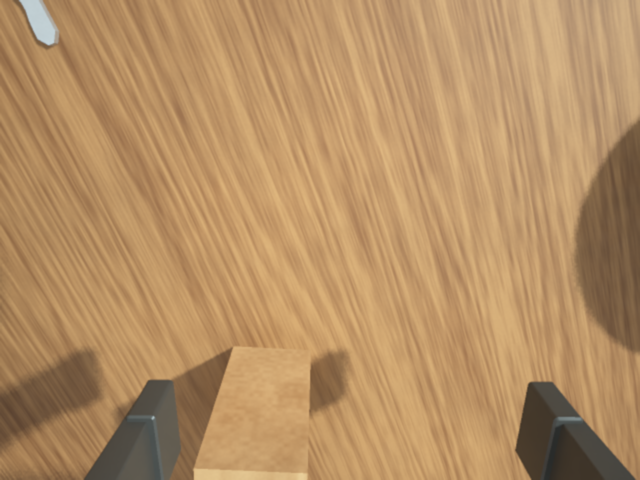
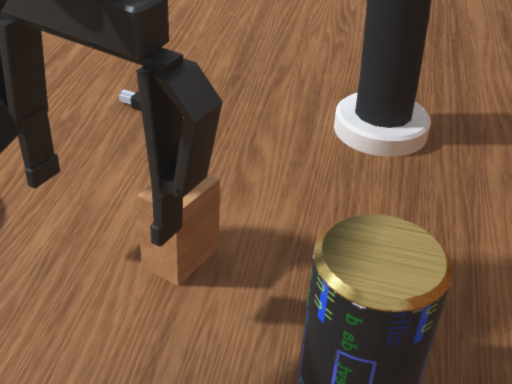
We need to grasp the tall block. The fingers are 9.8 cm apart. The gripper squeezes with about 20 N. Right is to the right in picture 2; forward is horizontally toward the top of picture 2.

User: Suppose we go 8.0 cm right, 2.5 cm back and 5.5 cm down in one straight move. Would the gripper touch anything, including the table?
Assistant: Yes
